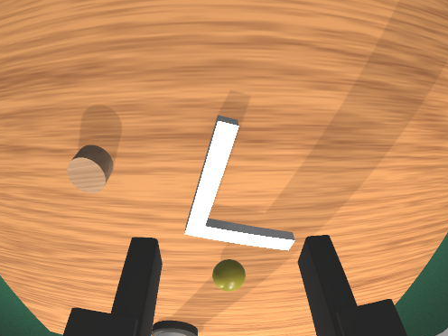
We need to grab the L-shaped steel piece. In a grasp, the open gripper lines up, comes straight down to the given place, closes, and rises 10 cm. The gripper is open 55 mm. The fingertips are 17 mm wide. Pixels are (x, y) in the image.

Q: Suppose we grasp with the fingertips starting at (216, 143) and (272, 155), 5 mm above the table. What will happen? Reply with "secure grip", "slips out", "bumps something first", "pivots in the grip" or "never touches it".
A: bumps something first
